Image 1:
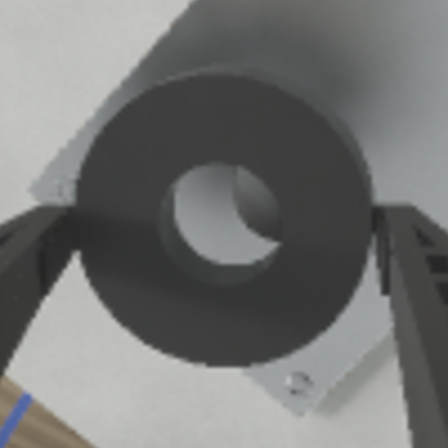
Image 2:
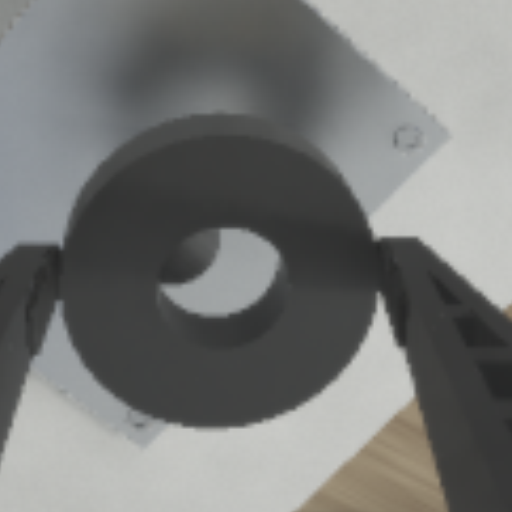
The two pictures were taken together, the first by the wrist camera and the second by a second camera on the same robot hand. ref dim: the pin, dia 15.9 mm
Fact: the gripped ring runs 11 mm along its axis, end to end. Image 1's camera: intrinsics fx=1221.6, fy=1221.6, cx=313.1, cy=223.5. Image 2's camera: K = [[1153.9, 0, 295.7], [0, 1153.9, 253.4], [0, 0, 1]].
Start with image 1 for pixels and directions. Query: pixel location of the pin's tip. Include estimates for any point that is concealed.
(283, 193)
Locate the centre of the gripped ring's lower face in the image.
(232, 208)
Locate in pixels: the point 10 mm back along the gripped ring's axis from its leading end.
(221, 224)
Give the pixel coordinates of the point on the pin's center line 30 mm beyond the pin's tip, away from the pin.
(277, 248)
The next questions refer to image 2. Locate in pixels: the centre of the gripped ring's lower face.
(216, 259)
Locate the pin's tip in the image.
(167, 237)
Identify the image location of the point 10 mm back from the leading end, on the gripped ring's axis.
(222, 287)
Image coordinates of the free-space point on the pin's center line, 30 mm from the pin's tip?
(155, 319)
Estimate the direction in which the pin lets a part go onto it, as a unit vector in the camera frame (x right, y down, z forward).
[-0.05, -0.36, 0.93]
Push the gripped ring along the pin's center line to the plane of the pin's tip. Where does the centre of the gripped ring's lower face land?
(217, 237)
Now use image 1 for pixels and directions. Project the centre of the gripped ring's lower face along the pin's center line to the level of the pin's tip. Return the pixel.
(236, 193)
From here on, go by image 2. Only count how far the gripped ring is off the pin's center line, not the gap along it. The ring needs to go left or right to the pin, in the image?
Left
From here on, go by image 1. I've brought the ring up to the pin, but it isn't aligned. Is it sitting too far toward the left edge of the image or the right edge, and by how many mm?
The left edge, 7.4 mm
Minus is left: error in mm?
-7.4 mm
